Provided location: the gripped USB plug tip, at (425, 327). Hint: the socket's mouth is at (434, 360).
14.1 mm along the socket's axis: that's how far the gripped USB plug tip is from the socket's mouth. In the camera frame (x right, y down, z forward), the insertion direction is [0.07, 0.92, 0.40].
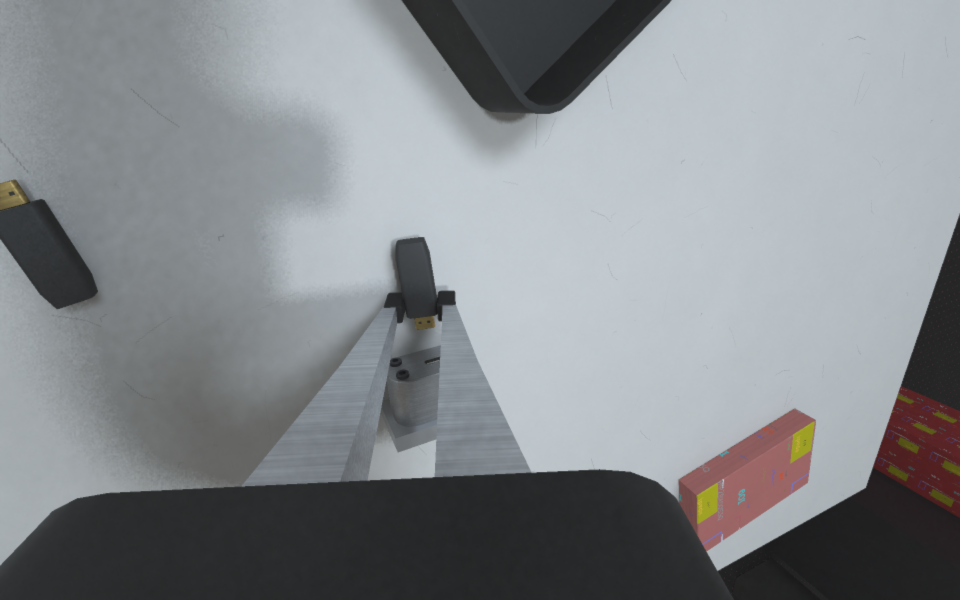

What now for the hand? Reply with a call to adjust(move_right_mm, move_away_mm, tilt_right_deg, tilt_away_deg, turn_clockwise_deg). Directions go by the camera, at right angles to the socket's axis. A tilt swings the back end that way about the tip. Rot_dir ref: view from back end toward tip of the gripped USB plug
adjust(2.0, -3.3, 3, 1, -21)
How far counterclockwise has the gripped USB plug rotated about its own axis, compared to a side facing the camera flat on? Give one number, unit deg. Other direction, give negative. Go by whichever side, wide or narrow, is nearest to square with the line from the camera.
-7
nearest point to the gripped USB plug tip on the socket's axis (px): (430, 330)
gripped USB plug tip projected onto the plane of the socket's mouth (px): (429, 356)
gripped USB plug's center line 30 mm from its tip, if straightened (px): (417, 260)
